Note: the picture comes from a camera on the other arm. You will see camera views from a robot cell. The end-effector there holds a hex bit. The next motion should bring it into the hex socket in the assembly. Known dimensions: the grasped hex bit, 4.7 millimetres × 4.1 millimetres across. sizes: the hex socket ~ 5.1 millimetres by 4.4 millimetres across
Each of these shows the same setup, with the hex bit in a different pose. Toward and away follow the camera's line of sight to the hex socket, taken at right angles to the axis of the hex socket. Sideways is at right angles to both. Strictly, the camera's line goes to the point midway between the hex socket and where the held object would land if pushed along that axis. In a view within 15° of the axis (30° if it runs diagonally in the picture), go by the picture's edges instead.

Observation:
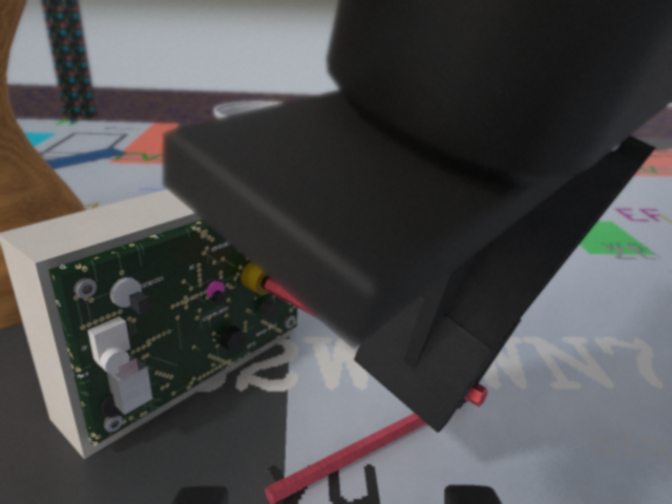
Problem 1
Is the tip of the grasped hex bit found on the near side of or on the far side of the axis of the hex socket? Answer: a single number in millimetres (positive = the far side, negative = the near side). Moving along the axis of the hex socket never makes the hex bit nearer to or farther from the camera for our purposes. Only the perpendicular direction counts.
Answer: 0.1

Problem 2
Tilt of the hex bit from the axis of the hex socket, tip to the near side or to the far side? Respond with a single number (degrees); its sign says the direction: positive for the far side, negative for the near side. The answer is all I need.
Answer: -0.3

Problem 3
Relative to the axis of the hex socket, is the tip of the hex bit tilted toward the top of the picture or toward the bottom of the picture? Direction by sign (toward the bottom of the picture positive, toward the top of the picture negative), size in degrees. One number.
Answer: -0.2

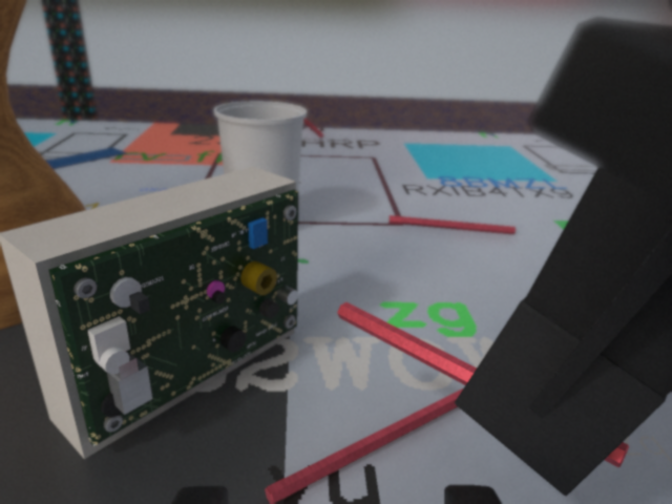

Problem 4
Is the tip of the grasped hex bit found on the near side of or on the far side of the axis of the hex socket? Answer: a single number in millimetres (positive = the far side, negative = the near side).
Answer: -2.4

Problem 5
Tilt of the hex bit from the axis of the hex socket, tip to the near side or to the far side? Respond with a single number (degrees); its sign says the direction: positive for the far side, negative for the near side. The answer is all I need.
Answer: 0.5

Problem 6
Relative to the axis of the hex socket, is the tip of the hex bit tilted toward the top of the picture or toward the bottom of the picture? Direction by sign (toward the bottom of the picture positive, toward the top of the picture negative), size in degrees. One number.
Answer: -0.5

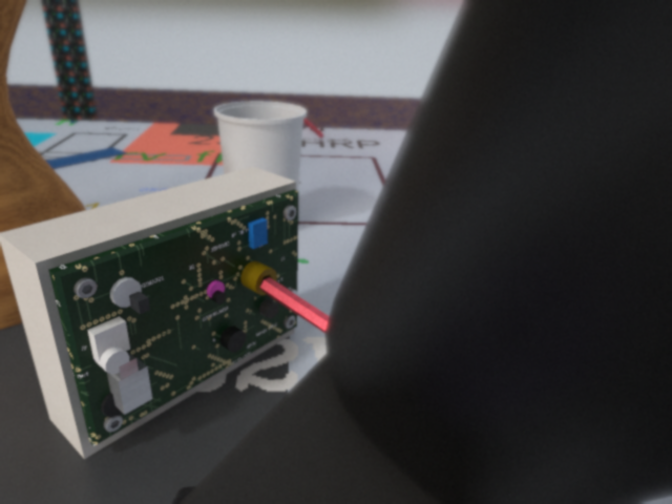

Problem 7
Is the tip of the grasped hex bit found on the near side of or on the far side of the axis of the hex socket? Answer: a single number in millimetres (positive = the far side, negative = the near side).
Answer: -0.8

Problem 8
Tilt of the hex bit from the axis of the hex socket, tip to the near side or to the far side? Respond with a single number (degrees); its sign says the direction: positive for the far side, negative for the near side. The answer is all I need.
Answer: -8.7

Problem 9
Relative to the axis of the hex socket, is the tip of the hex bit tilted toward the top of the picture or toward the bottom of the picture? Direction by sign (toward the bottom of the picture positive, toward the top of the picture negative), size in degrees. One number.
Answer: -4.8

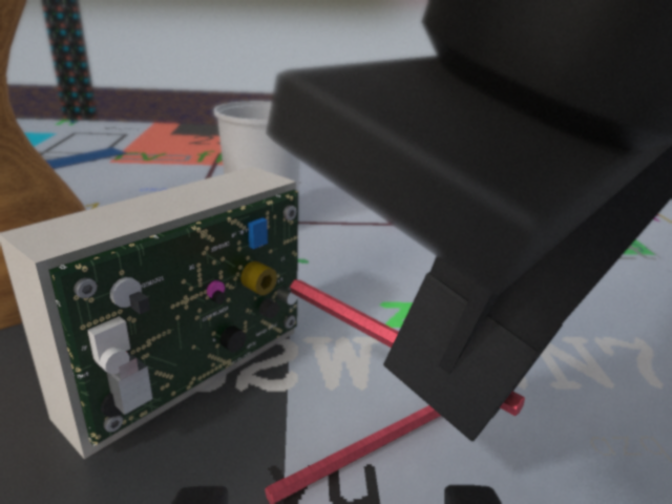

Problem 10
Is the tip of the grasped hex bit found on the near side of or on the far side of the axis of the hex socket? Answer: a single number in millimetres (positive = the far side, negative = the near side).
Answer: 1.6

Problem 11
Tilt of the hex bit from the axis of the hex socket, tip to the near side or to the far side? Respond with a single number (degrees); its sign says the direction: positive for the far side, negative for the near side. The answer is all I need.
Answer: 0.5

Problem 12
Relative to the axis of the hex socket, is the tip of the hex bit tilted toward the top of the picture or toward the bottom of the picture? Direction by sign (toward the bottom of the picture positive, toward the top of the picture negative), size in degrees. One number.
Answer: -1.0
